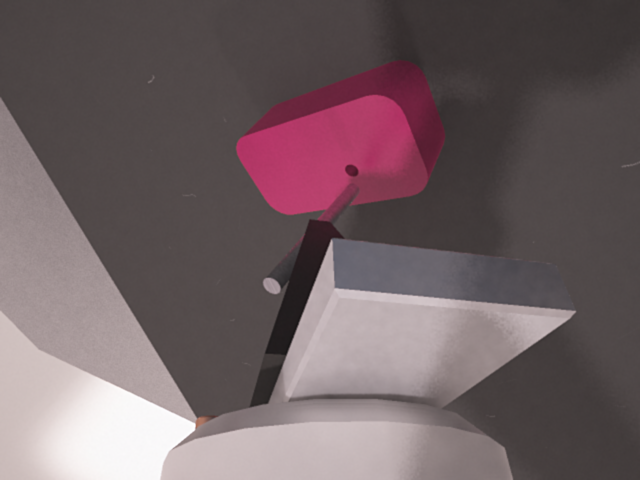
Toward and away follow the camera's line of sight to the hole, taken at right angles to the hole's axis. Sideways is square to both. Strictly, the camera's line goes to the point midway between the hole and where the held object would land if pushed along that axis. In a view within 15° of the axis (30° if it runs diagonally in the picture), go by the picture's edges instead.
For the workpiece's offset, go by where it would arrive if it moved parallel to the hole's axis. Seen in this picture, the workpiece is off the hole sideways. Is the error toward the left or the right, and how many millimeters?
Toward the right, 4 mm
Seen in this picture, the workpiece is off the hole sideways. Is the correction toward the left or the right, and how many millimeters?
Toward the left, 4 mm
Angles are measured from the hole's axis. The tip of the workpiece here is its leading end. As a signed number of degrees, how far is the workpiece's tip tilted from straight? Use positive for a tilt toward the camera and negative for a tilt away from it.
-10°
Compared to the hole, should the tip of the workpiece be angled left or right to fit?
Left.
